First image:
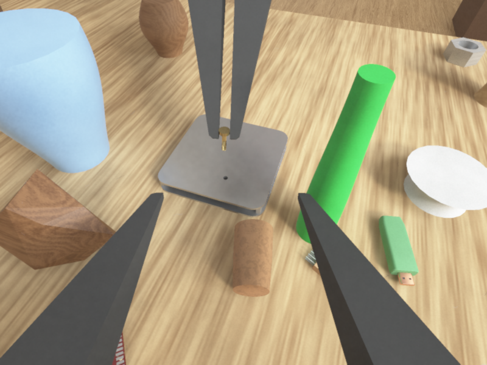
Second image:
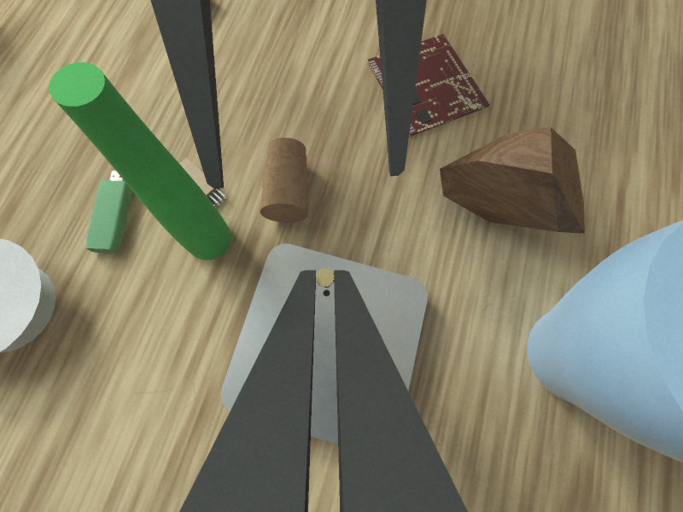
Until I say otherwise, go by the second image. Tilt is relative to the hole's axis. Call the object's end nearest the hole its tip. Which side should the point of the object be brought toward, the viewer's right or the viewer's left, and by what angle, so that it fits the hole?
The viewer's left, 3°
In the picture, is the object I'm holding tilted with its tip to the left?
No
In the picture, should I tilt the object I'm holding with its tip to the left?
Yes
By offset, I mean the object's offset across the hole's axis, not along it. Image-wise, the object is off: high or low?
Low
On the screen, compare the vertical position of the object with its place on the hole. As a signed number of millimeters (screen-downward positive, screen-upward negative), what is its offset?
+1.9 mm
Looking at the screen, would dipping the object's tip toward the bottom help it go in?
Yes
